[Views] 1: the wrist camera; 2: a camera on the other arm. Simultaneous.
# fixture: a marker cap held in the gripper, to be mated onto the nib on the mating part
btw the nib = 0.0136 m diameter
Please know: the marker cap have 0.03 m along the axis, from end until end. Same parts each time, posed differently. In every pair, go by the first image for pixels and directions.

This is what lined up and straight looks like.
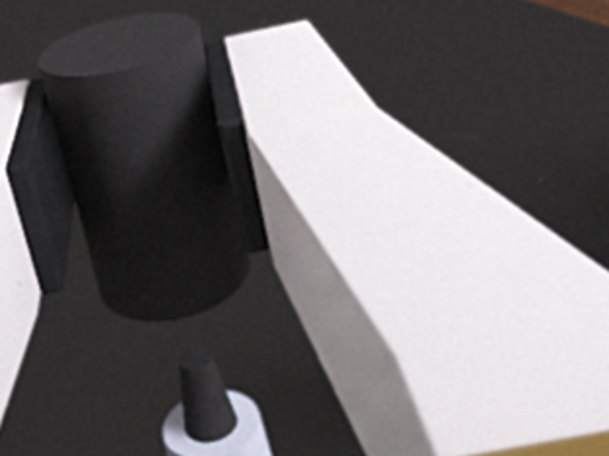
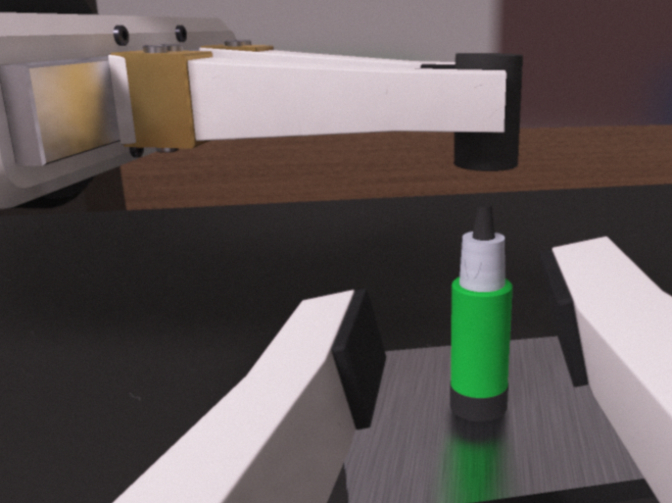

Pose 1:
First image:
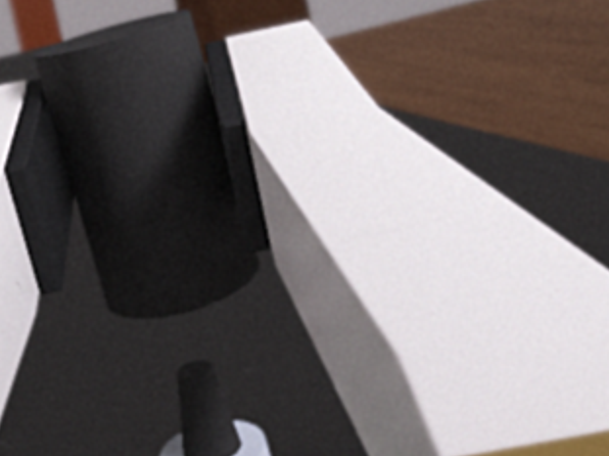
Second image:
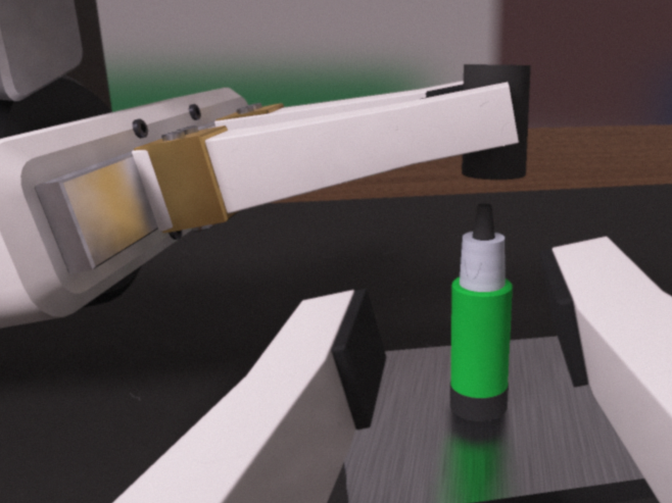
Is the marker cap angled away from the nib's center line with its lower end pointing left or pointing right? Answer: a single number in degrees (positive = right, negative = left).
3
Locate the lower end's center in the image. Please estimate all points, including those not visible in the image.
(183, 283)

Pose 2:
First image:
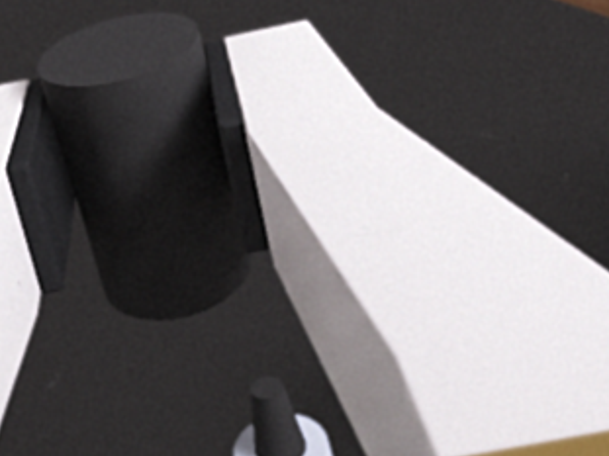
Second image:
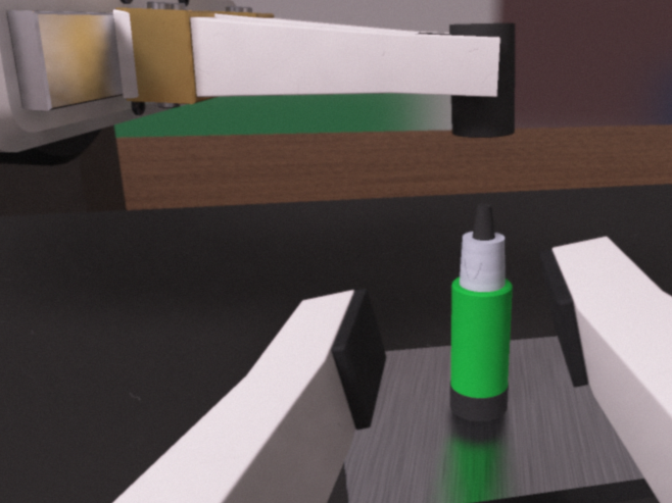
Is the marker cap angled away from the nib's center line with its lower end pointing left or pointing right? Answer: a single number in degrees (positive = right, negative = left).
1
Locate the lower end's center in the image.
(177, 272)

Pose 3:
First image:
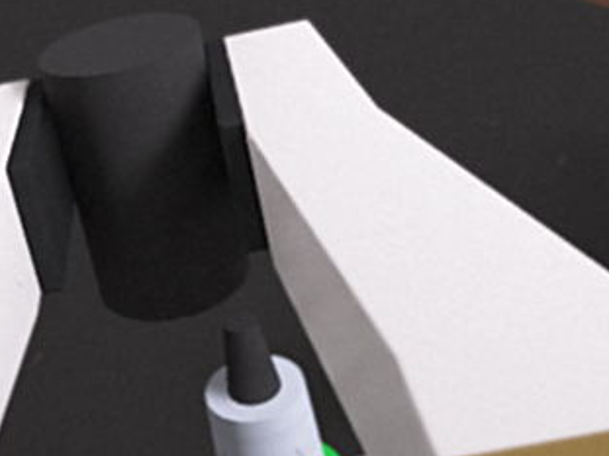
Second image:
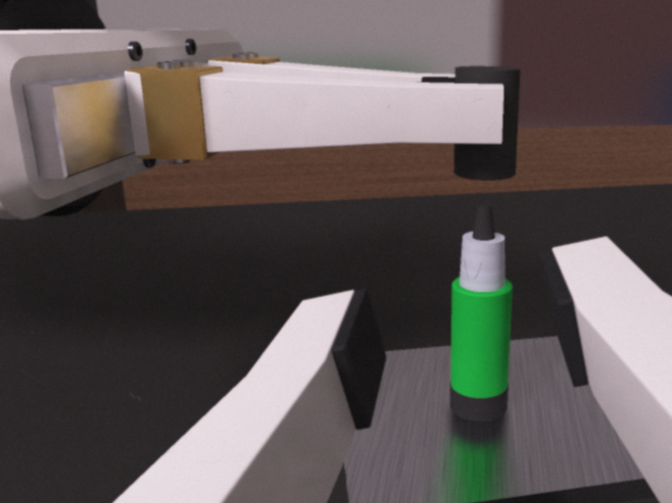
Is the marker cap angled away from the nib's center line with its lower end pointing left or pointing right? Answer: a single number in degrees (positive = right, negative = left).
0
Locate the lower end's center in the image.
(175, 276)

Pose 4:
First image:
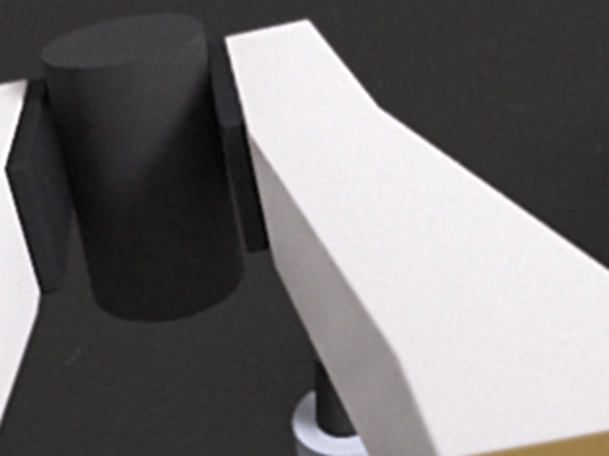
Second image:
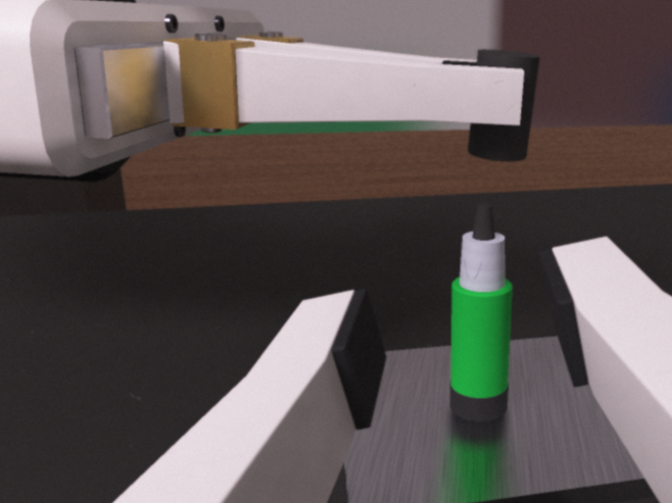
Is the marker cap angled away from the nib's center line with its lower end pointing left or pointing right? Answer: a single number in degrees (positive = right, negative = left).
-2
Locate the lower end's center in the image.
(168, 280)

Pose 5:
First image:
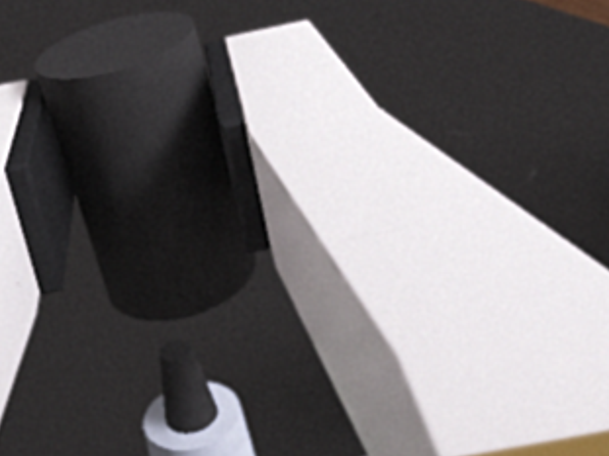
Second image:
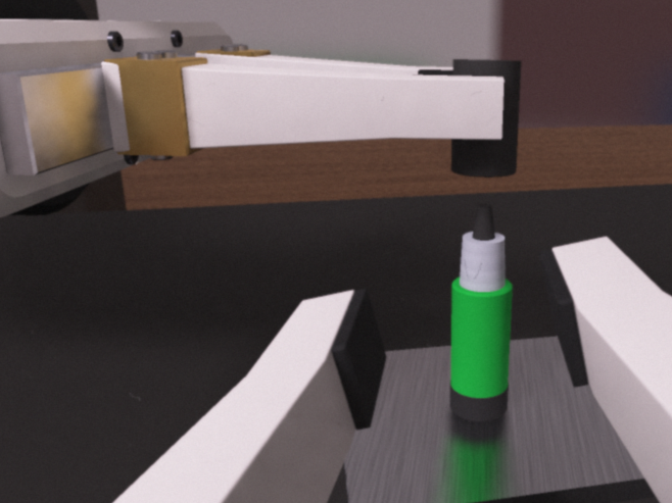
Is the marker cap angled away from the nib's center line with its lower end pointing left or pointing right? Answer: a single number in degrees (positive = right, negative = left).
3
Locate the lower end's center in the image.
(182, 275)
